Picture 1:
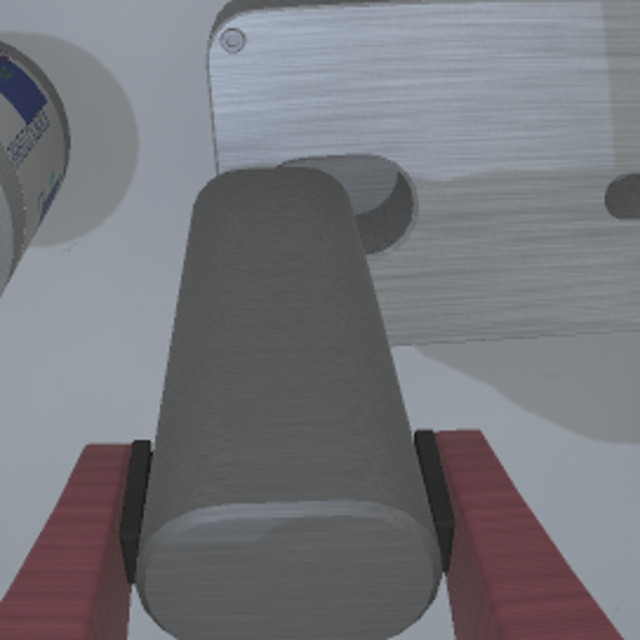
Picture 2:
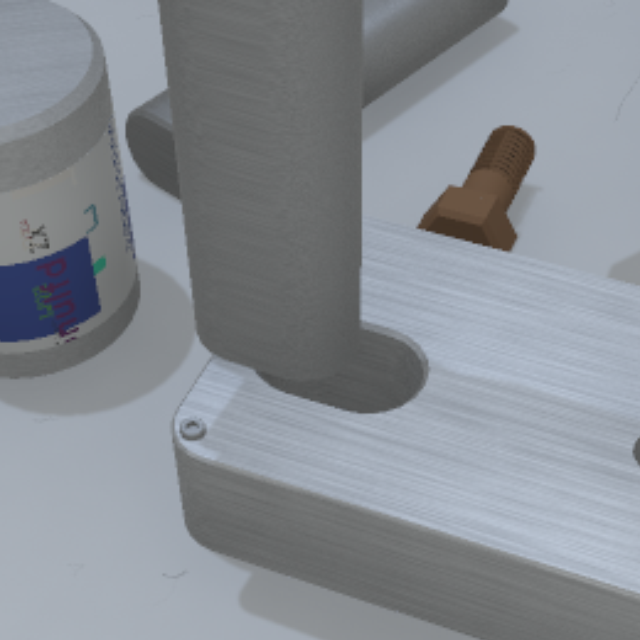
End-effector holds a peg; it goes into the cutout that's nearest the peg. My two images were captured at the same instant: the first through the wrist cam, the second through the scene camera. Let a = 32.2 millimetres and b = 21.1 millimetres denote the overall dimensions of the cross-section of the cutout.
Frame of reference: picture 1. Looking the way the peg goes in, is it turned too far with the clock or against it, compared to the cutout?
With it
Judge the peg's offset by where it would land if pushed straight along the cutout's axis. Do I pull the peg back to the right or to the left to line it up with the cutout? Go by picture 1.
right
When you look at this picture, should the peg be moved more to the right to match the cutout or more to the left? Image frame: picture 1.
right
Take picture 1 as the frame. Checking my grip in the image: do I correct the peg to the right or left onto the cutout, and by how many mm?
Right, 12.5 mm
